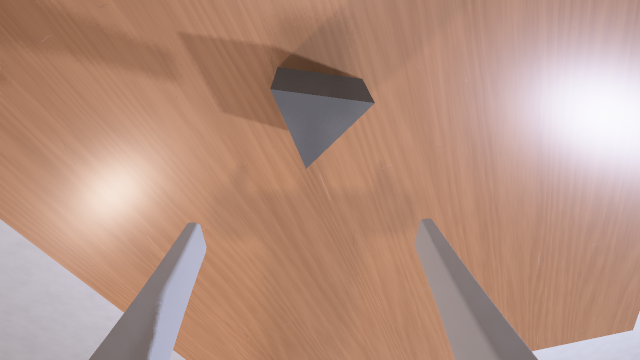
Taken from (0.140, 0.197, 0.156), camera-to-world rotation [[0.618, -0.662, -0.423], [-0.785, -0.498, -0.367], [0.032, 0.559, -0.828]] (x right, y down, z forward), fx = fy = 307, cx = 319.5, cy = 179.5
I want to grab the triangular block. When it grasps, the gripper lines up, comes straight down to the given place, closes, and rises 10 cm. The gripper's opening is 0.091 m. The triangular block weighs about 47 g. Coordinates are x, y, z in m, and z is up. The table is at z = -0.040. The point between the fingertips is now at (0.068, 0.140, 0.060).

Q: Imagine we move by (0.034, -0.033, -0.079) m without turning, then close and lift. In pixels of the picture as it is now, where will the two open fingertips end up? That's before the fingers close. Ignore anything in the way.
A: (312, 136) and (455, 135)

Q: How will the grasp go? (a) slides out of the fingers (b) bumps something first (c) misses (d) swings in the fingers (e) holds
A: b

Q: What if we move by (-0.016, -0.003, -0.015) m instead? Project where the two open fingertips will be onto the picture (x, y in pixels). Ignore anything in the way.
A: (202, 235) and (387, 232)

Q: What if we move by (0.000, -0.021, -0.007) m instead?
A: (248, 244) and (441, 240)

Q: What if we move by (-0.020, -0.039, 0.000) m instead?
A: (257, 293) and (438, 289)
